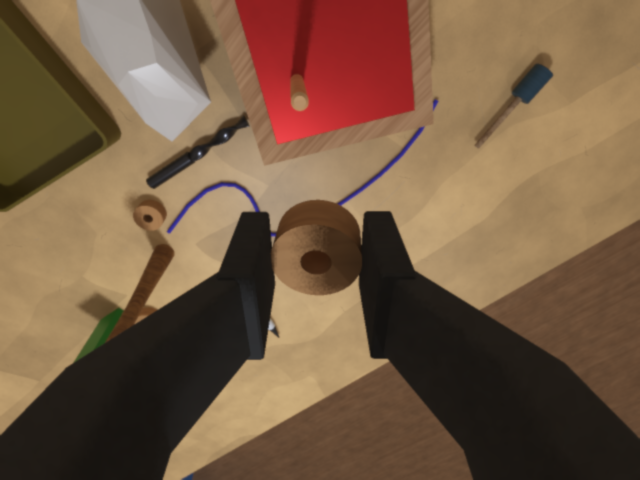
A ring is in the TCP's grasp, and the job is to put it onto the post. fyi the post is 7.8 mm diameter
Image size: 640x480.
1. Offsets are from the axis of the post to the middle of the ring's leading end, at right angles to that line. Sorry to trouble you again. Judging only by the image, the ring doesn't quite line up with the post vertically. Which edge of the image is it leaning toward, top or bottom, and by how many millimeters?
Bottom, 23.4 mm
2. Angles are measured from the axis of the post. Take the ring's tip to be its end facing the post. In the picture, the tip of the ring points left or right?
right
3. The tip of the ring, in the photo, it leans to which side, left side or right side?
right
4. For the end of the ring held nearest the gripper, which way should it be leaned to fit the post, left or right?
right
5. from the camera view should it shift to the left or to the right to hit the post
to the left
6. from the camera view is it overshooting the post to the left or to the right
to the right
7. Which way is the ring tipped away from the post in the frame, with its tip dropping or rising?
rising
